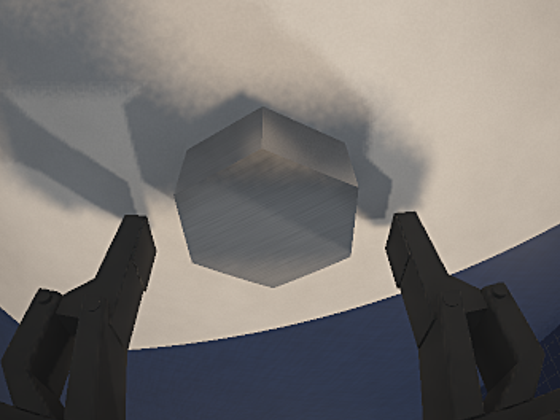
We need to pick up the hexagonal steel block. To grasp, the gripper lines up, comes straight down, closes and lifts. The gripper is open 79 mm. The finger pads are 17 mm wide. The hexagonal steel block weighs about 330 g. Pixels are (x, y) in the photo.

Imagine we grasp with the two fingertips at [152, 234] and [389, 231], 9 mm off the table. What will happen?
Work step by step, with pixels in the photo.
Way in: clear.
The fingers overlap it by 12 mm from their tips.
Width at the pads: 47 mm
Once gripped, the pads press on it head-on.
Weight: about 330 g
Center of mass: [268, 205], 16 mm horizontally from the middle of where it's gripped
The pads can hold that.
Answer: It's held firmly, and lifts cleanly.
